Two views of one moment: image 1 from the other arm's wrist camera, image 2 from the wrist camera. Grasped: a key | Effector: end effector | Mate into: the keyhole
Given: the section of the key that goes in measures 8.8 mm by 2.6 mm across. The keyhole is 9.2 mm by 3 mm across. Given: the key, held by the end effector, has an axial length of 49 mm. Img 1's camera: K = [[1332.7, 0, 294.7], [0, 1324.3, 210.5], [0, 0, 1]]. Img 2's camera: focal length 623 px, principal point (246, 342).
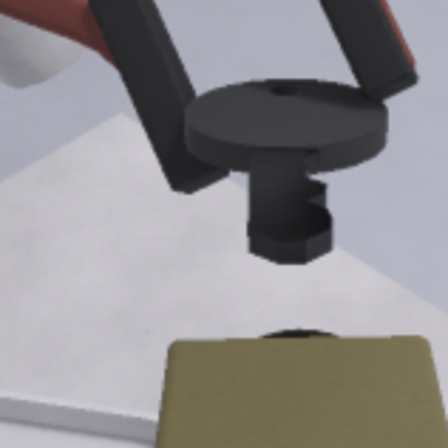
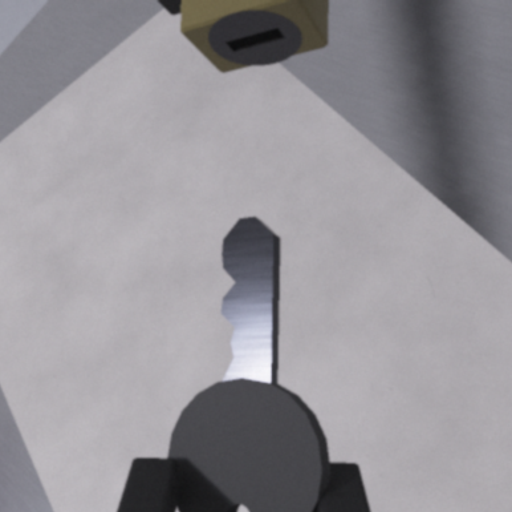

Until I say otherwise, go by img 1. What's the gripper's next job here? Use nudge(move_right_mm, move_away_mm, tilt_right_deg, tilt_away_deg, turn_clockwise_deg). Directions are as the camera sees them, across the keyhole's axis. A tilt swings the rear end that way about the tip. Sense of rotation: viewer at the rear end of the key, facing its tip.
nudge(0.1, -0.2, 0, 0, 0)

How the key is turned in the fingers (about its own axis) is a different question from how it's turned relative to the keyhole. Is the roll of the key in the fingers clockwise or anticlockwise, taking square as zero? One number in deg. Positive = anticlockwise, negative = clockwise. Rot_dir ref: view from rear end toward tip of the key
+27
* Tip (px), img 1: (292, 253)
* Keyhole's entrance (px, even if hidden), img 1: (299, 411)
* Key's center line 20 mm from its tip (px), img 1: (288, 175)
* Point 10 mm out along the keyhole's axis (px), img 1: (296, 348)
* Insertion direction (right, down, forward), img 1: [0.02, 0.41, -0.91]
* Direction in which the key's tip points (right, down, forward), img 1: [0.02, 0.41, -0.91]
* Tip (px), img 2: (251, 219)
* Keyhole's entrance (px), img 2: (255, 40)
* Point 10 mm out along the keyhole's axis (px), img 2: (253, 100)
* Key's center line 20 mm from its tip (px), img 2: (248, 349)
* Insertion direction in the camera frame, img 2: [0.03, -0.99, 0.11]
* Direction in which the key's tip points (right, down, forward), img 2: [0.02, -0.99, 0.11]
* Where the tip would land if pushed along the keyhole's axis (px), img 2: (255, 40)
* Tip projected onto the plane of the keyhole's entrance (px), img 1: (298, 413)
